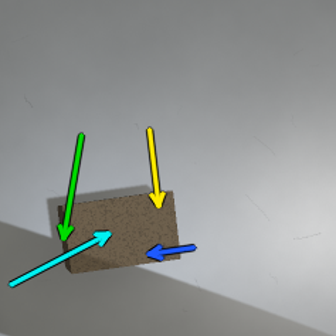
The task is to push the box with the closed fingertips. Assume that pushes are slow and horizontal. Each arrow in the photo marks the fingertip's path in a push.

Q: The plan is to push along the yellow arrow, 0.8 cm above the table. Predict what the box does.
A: It slides, and turns clockwise by about 20° (seen from above).
